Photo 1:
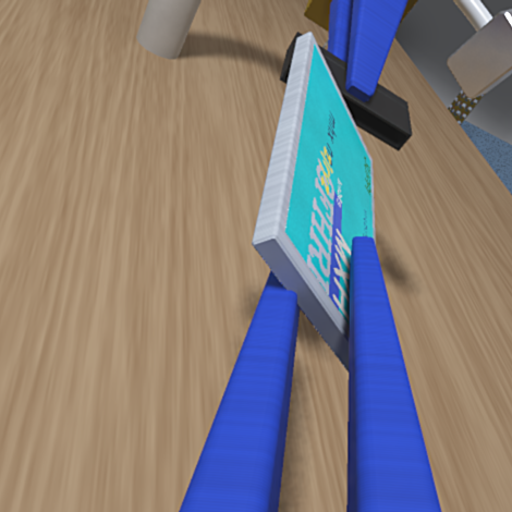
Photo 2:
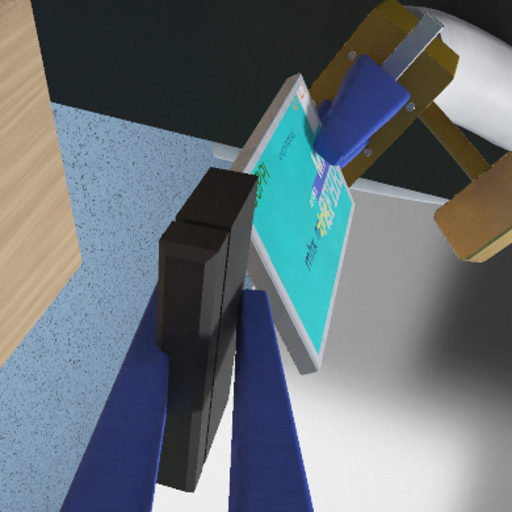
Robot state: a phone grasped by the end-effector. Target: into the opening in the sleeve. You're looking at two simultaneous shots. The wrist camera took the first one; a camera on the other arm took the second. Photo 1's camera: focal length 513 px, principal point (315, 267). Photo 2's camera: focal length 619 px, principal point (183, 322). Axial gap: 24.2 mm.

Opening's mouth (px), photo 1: (348, 108)
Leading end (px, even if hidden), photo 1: (337, 104)
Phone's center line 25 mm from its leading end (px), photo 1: (336, 132)
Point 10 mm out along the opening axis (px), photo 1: (347, 118)
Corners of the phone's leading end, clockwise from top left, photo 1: (298, 38), (310, 32), (371, 160), (360, 164)
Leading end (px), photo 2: (267, 291)
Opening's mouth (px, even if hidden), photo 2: (221, 296)
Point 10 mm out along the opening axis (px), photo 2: (230, 277)
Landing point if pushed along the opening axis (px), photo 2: (250, 338)
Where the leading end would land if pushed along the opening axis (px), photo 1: (339, 81)

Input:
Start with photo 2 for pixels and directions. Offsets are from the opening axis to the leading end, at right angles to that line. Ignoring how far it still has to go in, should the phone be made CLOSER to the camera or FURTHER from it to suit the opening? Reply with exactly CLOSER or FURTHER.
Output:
CLOSER

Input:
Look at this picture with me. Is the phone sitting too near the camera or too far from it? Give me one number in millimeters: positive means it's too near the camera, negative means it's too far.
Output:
-9.4 mm

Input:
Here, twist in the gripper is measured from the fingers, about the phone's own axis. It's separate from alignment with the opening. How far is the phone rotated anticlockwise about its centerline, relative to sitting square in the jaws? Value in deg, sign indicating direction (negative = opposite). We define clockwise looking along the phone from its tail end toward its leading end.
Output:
+28

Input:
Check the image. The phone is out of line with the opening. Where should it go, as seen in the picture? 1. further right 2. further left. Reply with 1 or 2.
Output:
2

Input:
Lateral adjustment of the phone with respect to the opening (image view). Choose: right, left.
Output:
Left

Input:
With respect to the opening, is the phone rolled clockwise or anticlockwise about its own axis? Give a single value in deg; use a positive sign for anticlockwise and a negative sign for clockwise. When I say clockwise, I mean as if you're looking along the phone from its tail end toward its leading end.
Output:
-33

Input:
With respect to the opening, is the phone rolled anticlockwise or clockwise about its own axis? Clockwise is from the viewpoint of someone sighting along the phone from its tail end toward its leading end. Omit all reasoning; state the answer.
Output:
Clockwise

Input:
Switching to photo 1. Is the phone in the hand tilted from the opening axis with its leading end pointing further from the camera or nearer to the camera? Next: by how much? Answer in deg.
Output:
0 degrees

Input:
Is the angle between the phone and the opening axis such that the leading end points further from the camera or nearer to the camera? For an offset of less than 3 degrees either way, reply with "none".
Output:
none
